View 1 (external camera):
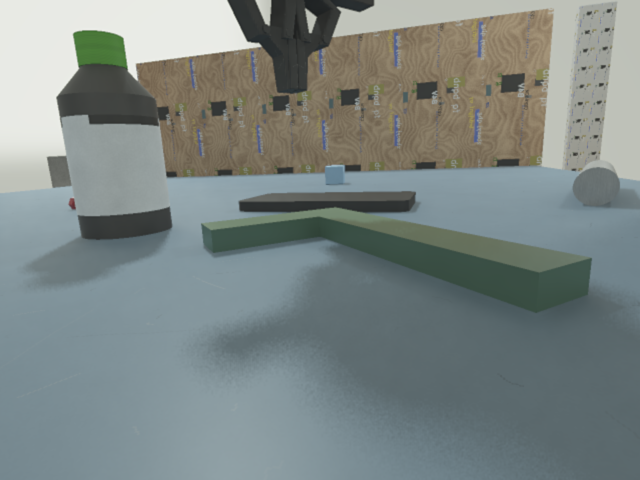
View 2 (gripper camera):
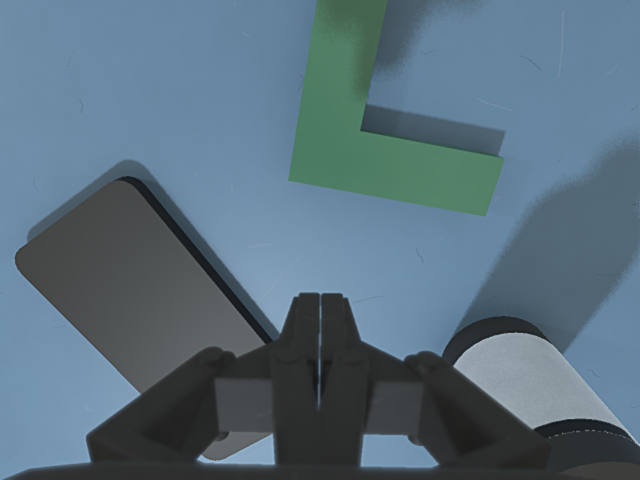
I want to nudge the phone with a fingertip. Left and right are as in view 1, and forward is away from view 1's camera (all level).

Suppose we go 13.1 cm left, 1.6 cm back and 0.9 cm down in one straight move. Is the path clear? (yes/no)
no
